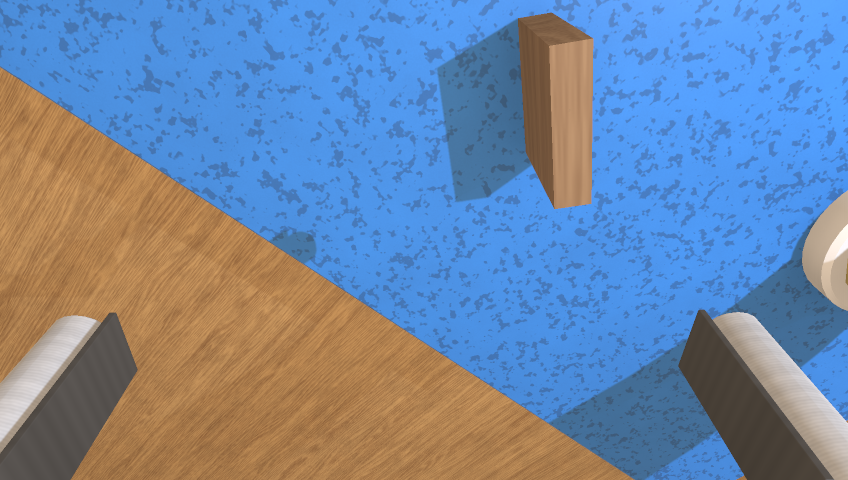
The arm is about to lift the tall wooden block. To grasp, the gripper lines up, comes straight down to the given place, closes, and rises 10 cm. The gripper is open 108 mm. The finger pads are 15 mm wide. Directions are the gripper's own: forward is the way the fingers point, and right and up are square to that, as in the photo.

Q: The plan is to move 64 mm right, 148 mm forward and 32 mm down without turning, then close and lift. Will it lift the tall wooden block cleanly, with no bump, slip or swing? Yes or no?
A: Yes

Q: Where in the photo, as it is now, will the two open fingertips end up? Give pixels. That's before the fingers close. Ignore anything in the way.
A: (433, 175) and (660, 175)

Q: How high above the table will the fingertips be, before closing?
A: 31 mm

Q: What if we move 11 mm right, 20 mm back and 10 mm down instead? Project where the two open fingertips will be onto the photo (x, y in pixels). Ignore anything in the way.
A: (153, 468) and (787, 460)

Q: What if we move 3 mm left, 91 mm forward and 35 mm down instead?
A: (260, 246) and (546, 246)
